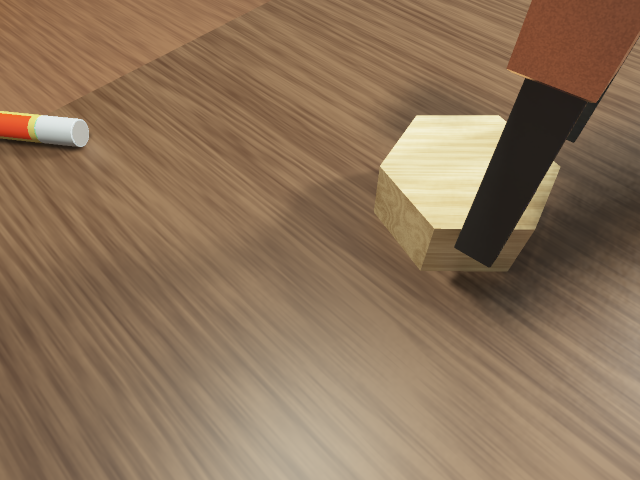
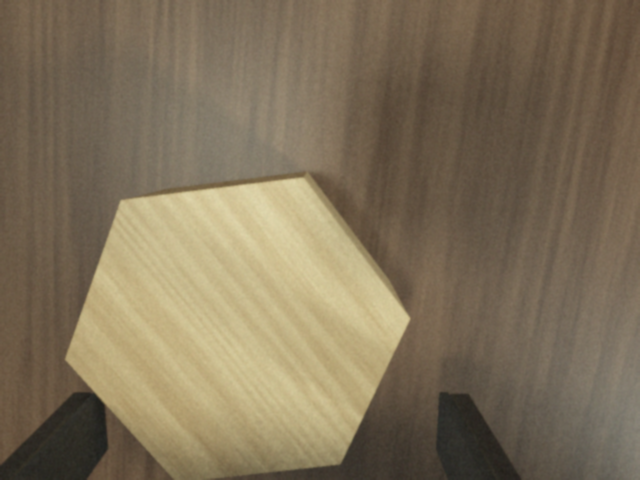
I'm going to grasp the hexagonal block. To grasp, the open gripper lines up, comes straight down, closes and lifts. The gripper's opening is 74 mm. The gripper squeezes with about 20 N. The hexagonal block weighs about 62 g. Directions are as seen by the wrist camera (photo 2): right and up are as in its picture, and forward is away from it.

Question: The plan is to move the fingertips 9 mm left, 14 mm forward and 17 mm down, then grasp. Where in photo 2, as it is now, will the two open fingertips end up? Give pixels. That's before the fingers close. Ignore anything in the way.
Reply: (94, 465) and (386, 466)

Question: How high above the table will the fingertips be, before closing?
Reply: 15 mm

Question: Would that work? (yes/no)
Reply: no

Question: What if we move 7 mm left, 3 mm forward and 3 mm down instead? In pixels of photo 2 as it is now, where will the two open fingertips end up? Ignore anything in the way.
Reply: (82, 427) and (403, 428)
